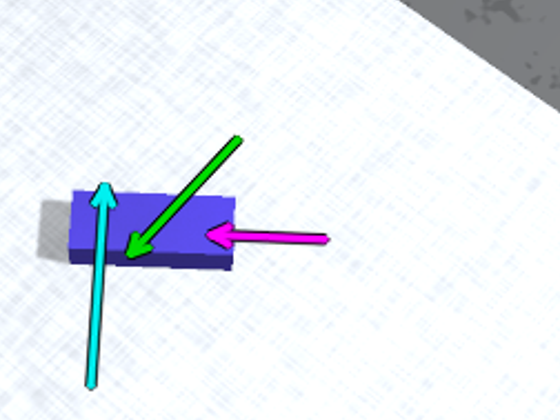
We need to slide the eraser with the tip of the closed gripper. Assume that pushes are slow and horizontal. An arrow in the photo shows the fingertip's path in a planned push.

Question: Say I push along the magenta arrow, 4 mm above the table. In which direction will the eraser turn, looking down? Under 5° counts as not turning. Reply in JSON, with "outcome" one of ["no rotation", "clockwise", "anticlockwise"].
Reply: {"outcome": "no rotation"}
